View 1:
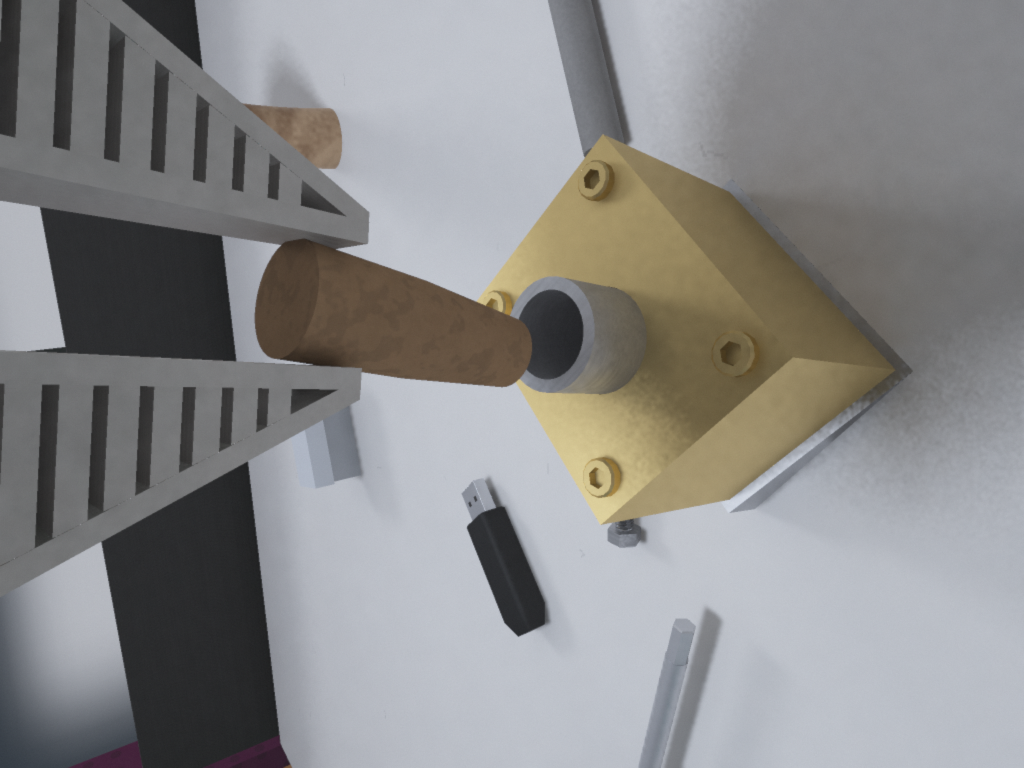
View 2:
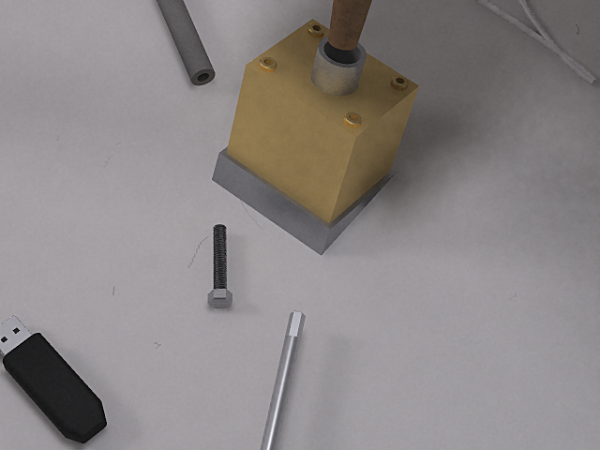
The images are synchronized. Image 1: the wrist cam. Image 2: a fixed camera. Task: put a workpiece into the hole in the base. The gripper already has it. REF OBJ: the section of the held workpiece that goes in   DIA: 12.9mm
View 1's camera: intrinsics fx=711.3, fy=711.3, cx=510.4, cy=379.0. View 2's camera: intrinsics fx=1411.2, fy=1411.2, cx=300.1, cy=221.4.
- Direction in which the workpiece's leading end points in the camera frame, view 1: [0.69, 0.14, 0.71]
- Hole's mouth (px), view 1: x=548, y=334
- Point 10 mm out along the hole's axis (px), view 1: x=500, y=329
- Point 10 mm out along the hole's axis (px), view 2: x=348, y=29
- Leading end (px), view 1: x=505, y=352
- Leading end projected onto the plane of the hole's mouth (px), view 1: x=536, y=354
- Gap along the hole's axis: 6.7 mm

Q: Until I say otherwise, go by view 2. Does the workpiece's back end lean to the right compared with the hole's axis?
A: No

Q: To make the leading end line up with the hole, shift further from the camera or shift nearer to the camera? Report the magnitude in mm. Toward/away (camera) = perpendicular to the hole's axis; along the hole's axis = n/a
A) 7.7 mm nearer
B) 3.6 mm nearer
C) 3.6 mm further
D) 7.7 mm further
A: C

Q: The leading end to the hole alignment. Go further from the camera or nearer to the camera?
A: Further
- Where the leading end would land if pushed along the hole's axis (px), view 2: x=338, y=56
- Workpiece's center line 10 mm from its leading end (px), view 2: x=348, y=17
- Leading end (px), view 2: x=342, y=42
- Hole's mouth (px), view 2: x=342, y=51
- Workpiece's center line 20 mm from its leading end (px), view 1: x=394, y=324

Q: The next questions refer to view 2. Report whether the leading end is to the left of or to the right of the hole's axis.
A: Left

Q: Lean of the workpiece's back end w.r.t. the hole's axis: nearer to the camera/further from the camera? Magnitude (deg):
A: 6° further
